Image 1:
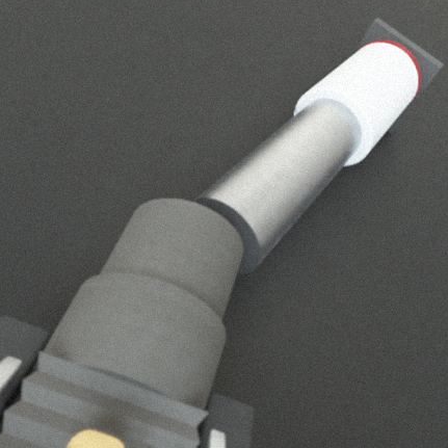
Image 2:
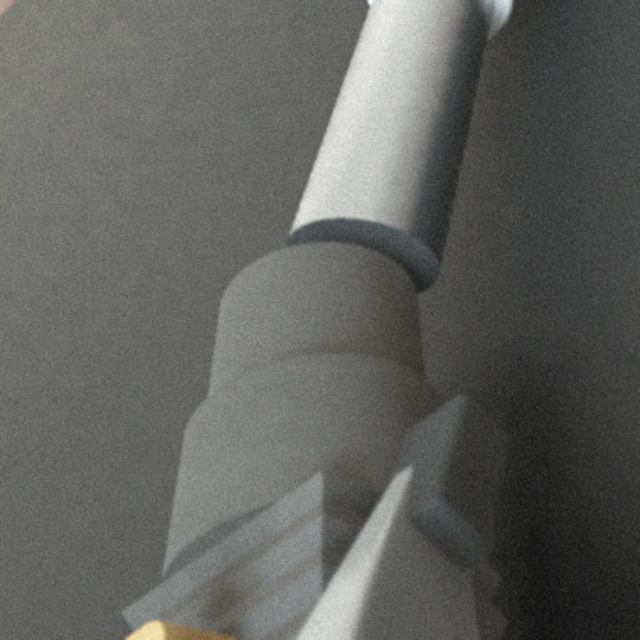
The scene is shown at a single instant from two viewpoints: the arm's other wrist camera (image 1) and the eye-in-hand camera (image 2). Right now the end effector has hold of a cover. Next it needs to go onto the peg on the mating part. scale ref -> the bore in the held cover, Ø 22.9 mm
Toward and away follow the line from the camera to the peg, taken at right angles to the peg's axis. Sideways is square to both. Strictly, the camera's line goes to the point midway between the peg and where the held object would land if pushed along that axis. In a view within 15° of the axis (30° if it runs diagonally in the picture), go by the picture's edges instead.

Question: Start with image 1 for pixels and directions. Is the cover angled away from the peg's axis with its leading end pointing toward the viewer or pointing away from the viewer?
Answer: away
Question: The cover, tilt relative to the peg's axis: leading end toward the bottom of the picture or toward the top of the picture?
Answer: up
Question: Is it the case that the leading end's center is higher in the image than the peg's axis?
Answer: yes
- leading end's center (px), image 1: (187, 237)
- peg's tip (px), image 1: (221, 236)
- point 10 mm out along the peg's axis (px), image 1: (196, 262)
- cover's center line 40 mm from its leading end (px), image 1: (111, 413)
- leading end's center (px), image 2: (322, 309)
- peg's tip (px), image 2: (364, 261)
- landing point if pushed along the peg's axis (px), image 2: (334, 267)
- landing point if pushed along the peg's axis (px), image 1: (206, 220)
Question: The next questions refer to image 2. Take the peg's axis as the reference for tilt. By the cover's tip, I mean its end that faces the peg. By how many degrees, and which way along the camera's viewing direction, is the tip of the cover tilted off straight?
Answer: 17° away from the camera
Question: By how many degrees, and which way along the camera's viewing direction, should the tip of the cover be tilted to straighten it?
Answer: 17° toward the camera
